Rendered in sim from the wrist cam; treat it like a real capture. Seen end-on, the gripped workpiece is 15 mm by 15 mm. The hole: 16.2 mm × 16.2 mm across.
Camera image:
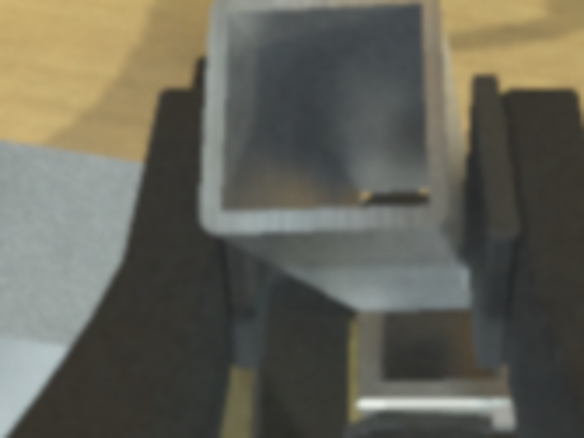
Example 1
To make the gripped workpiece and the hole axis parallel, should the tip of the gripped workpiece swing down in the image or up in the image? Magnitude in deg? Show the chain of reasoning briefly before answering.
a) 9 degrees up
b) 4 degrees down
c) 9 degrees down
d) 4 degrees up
Tip at x=413, y=243
50 mm back along its center line: x=366, y=170
If it were straight, that would be at x=405, y=78
The difference has a component of 88.4 px down in the image
At about 11.55 px/mm, that's 88.4 / 11.55 = 7.7 mm
Its tail end leans asin(7.7 / 50) = 9° that way, so its tip points up in the image
Final answer: c
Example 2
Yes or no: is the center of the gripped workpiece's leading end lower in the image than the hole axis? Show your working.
Tip at x=413, y=243, hole at x=438, y=316
Gap along the axis ≈ 19.9 mm
Pushed straight in, it lands at x=415, y=283
Its miss has a component of 32.5 px up in the image
Scale that way ≈ 7.64 px/mm
Offset = 32.5 / 7.64 = 4.3 mm
Final answer: No
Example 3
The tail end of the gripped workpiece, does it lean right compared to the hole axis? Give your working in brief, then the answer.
Tip at x=413, y=243
50 mm back along its center line: x=366, y=170
If it were straight, that would be at x=405, y=78
The difference has a component of 39.3 px left
At about 12.1 px/mm, that's 39.3 / 12.1 = 3.2 mm
Its tail end leans asin(3.2 / 50) = 4° that way, so its tip points right
Final answer: No
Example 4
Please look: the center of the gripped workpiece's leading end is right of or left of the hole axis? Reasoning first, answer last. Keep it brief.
Tip at x=413, y=243, hole at x=438, y=316
Gap along the axis ≈ 19.9 mm
Pushed straight in, it lands at x=415, y=283
Its miss has a component of 22.4 px left
Scale that way ≈ 7.34 px/mm
Offset = 22.4 / 7.34 = 3.1 mm
Final answer: Left
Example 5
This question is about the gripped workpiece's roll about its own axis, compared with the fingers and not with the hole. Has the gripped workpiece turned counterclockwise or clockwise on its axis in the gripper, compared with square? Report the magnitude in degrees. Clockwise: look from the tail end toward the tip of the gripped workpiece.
1 degree counterclockwise
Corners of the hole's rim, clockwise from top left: x=378, y=256, x=495, y=254, x=502, y=380, x=379, y=381
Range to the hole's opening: 16.0 cm
